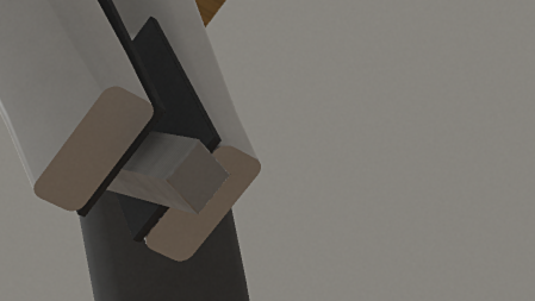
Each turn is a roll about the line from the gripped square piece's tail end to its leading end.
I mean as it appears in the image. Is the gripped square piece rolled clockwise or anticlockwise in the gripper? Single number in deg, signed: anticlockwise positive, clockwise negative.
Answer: -19
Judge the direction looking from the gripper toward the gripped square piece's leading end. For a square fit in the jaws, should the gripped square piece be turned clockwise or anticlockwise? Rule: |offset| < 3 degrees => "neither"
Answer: Clockwise
